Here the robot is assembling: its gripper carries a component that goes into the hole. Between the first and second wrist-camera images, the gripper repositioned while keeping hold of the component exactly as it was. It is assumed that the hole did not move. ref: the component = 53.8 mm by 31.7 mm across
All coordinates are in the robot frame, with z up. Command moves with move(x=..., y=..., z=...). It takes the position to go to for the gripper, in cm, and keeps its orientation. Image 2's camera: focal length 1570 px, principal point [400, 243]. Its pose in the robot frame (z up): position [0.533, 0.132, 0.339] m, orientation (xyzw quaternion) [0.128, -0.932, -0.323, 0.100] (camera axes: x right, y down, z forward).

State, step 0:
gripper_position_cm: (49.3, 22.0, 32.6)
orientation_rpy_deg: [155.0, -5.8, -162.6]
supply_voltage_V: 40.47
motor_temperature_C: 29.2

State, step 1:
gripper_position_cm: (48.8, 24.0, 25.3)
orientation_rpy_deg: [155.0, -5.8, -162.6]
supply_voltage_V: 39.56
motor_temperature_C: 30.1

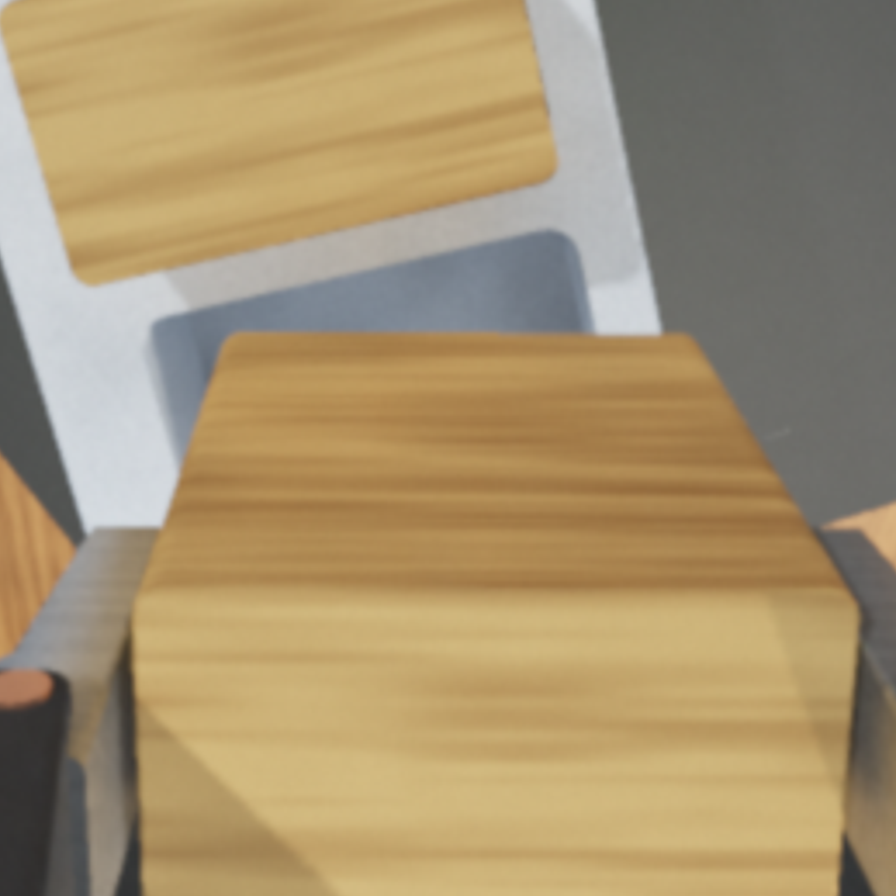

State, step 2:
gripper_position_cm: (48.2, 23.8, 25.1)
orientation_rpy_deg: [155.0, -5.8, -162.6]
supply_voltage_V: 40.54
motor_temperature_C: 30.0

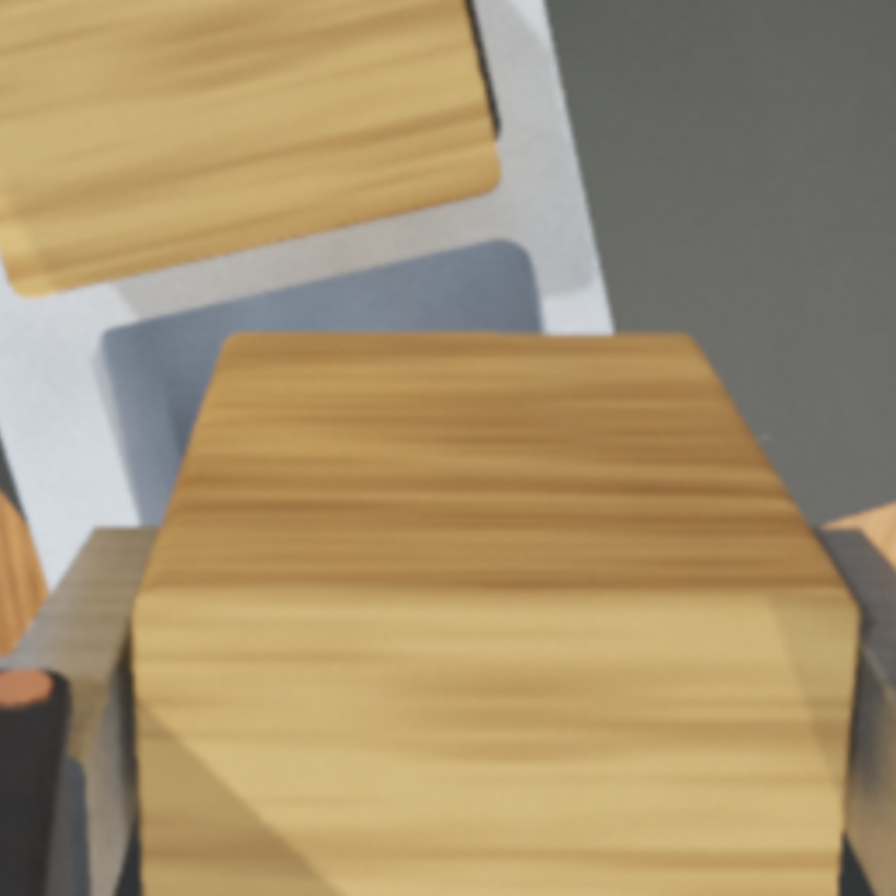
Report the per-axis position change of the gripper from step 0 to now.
(-1.1, 1.8, -7.5)
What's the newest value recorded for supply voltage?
40.54 V
